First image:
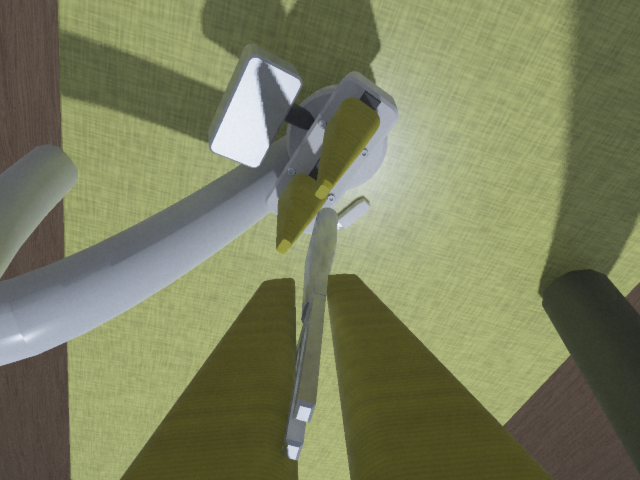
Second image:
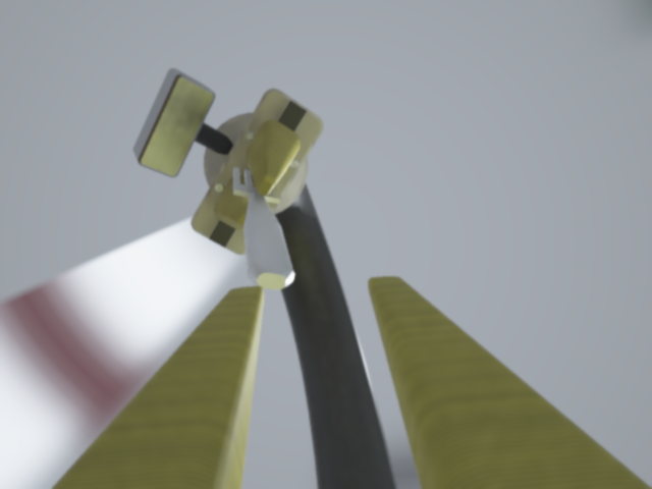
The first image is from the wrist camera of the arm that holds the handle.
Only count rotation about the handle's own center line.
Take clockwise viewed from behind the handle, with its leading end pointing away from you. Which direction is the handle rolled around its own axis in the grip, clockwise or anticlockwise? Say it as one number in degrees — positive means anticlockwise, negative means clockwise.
-18
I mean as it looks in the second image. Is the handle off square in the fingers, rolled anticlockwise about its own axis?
yes
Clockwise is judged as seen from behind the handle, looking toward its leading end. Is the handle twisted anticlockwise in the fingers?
no
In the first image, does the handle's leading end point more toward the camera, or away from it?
away
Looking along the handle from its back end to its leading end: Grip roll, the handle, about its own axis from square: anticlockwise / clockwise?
clockwise
